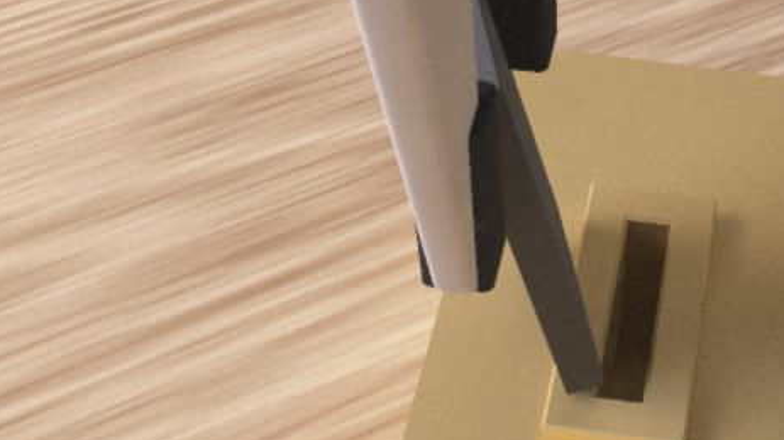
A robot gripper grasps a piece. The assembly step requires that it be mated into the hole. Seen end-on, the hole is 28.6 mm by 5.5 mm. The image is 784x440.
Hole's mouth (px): (635, 304)
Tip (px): (562, 298)
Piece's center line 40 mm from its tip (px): (480, 69)
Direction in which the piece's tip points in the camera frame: [0.18, 0.61, 0.77]
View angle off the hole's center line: 41 degrees

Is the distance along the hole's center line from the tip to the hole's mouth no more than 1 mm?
Yes
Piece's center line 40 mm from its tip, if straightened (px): (570, 44)
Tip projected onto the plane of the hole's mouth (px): (562, 303)

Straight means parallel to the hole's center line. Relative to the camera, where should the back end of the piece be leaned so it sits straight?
Away from the camera

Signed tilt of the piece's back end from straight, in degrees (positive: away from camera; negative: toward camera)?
-5°

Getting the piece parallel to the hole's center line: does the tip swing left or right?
Left

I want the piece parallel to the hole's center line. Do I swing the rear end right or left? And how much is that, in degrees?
Right, 13 degrees

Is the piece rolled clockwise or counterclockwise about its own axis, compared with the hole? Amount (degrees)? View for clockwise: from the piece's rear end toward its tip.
Counterclockwise, 20 degrees

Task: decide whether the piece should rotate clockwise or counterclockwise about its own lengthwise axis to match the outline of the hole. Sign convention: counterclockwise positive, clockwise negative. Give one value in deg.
-20

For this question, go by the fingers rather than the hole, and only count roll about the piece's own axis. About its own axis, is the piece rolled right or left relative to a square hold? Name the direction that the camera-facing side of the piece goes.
Right

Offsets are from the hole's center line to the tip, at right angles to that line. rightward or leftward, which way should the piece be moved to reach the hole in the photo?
rightward

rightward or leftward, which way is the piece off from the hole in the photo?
leftward

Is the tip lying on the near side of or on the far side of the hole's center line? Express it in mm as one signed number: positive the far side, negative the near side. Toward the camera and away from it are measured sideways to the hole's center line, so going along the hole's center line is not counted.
-0.6

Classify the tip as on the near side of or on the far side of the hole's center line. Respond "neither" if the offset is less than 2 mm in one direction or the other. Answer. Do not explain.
neither
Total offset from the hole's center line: 8.7 mm
